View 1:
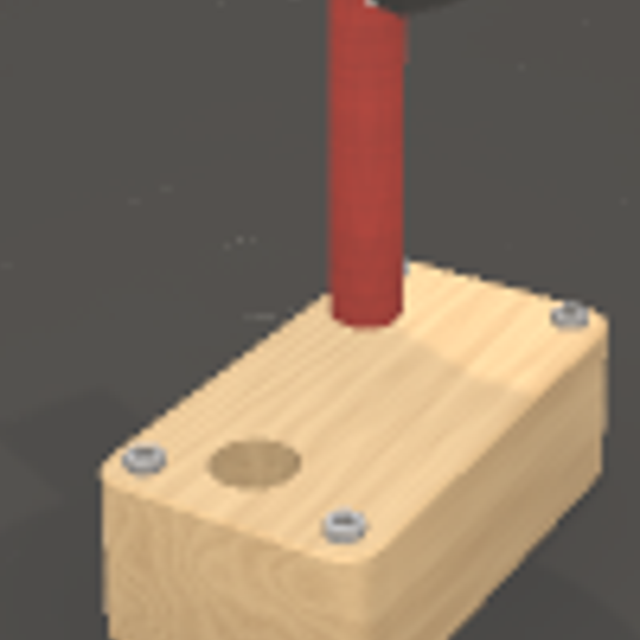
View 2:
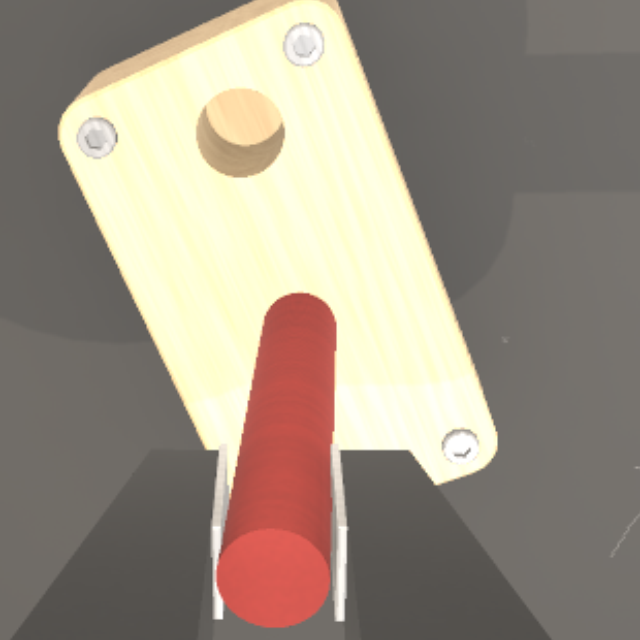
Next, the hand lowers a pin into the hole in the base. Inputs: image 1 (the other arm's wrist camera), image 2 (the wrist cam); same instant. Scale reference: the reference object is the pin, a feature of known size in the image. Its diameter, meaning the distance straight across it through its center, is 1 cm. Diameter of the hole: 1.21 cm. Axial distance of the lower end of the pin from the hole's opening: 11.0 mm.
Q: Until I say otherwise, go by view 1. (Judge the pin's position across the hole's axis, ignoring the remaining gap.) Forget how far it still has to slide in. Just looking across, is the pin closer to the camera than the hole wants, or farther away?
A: farther away

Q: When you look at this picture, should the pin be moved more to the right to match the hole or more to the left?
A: left

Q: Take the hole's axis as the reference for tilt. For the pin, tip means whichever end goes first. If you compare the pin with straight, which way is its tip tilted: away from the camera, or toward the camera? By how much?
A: Away from the camera, 2 degrees

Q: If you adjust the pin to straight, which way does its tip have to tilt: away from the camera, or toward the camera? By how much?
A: Toward the camera, 2 degrees
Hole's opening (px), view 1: [254, 463]
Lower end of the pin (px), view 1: [365, 310]
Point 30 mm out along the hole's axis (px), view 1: [251, 254]
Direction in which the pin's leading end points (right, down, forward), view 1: [-0.02, 0.93, 0.38]
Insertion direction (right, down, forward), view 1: [-0.01, 0.94, 0.34]
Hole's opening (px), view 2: [240, 133]
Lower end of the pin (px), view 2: [299, 327]
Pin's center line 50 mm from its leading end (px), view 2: [281, 491]
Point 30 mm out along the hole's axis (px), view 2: [228, 188]
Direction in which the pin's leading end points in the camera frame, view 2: [0.13, -0.42, 0.90]
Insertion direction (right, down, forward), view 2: [0.10, -0.44, 0.89]
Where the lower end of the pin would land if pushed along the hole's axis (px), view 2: [299, 300]
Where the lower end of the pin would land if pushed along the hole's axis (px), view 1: [365, 381]

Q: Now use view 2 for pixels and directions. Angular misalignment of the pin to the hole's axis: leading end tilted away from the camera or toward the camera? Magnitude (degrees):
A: Away, 1°
